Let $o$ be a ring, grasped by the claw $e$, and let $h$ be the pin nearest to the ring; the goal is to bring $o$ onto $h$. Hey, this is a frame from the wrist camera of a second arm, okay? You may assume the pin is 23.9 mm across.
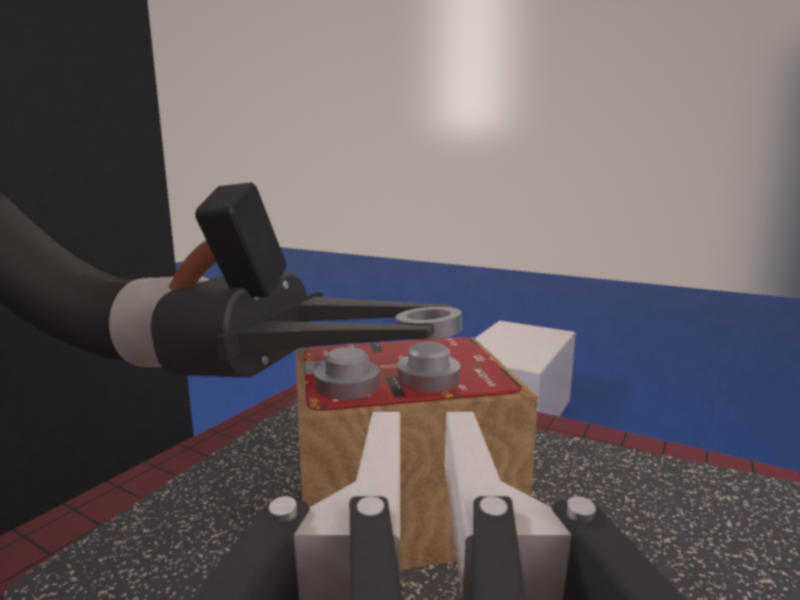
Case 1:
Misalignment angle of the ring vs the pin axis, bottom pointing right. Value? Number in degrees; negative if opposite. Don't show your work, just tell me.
5
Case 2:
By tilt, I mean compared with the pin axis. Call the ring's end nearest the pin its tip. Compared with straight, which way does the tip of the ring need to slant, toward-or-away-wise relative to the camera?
Away from the camera
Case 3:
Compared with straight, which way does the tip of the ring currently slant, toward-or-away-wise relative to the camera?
Toward the camera
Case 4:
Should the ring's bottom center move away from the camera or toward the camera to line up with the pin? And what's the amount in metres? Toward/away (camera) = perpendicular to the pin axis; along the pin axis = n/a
Away, 0.0041 m
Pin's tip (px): x=429, y=347
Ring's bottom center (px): x=429, y=331
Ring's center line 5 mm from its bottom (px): x=429, y=322
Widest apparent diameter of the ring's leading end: 65 px
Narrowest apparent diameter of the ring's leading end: 17 px
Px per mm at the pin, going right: 1.7
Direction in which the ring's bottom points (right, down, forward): [0.09, 0.98, 0.20]
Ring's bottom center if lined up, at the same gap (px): x=429, y=328
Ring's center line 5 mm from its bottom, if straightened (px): x=430, y=322
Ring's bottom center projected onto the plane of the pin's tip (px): x=429, y=350
